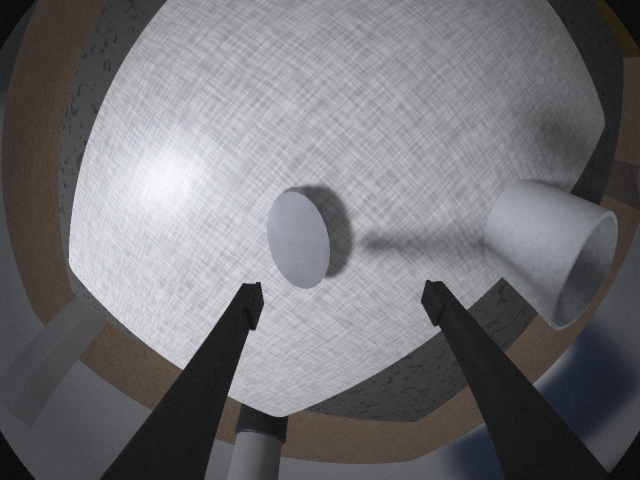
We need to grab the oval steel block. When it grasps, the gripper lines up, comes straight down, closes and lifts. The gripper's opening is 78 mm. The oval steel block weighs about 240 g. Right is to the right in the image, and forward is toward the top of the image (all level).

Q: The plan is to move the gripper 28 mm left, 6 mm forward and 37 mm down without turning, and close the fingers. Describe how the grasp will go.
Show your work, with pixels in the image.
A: Open fingertips: [232, 248] and [359, 248]
Their height above the table: 20 mm
Way in: clear.
Between the pads: nothing. They close 5 mm short of it.
Answer: The fingers miss it, and close on air.

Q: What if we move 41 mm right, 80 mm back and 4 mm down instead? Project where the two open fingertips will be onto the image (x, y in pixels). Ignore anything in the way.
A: [339, 380] and [441, 369]

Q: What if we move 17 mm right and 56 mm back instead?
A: [302, 365] and [423, 358]

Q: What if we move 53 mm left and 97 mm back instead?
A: [218, 385] and [317, 395]

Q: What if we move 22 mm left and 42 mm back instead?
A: [237, 346] and [369, 350]

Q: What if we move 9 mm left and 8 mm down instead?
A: [249, 283] and [402, 283]

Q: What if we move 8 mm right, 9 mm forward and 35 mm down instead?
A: [288, 245] and [416, 245]

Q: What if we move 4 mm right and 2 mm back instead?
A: [272, 296] and [429, 293]
